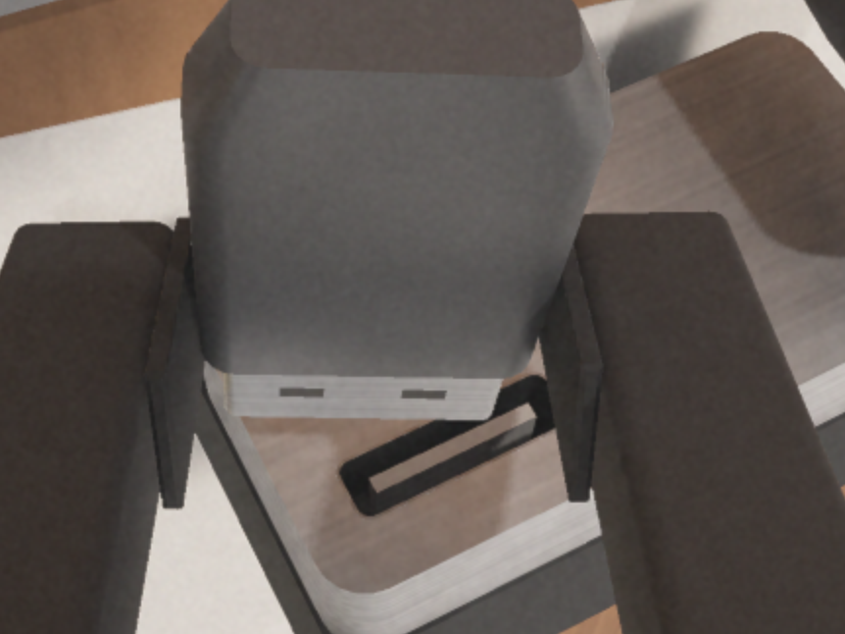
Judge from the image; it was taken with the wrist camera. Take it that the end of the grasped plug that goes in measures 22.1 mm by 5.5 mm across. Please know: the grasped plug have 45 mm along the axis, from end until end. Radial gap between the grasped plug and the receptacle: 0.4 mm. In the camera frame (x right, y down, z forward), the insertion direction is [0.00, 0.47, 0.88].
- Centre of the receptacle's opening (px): (454, 443)
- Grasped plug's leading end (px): (358, 389)
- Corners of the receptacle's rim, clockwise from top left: (334, 467), (539, 370), (571, 421), (363, 521)
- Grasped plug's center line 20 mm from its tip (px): (375, 264)
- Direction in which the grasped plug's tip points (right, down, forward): [-0.07, 0.48, 0.88]
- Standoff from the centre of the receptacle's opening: 20.0 mm
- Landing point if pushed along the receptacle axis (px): (361, 480)
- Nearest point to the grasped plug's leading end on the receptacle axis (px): (465, 349)
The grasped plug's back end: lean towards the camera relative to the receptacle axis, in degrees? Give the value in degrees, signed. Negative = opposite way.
-1
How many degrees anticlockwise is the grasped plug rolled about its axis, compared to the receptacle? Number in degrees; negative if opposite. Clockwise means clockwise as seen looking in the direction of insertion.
-26
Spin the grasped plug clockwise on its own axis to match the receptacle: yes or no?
No
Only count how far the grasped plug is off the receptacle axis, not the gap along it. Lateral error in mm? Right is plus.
-8.8 mm
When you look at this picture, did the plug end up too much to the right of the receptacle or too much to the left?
left
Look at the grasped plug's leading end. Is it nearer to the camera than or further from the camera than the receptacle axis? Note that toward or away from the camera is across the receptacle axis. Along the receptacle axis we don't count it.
Nearer
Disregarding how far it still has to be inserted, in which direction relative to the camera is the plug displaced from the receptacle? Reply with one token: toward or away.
toward
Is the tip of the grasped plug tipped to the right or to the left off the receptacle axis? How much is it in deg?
Left, 4°
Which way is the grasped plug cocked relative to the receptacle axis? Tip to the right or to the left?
Left
